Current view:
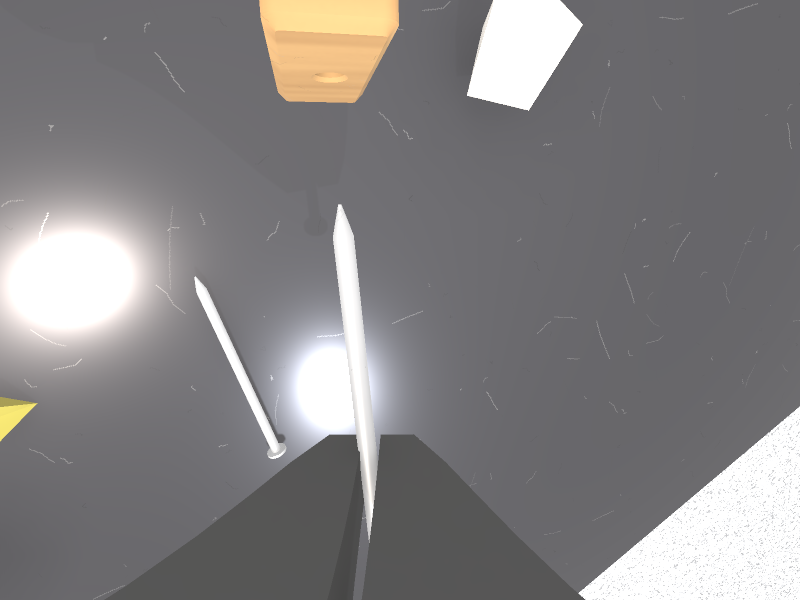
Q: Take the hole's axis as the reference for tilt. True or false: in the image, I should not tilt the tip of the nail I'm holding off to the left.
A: True

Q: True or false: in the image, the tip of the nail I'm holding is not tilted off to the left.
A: False

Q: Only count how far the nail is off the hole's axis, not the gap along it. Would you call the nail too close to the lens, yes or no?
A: No

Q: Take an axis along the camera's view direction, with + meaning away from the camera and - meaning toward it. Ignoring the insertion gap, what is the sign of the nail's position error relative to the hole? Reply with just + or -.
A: +
